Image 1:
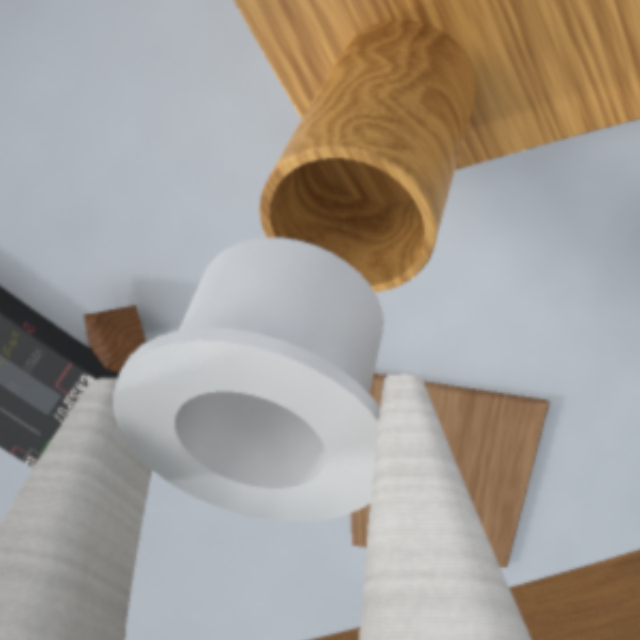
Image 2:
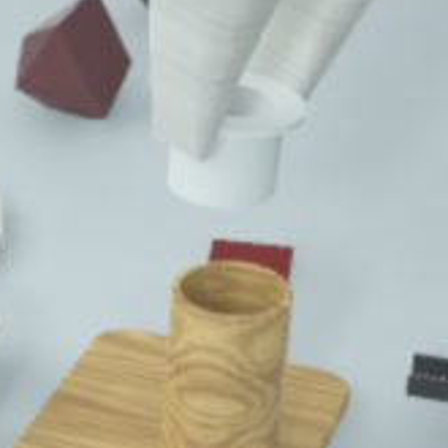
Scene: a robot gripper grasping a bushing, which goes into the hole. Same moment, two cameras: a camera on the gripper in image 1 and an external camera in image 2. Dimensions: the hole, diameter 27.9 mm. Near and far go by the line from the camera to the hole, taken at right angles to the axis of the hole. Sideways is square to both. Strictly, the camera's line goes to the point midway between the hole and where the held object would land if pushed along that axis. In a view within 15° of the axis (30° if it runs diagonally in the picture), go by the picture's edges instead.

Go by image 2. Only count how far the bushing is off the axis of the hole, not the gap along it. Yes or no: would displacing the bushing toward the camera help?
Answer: Yes

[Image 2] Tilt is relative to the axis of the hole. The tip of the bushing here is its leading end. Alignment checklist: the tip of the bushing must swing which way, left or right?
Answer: right

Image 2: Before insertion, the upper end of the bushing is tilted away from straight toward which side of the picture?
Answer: Right

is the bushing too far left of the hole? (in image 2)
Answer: yes
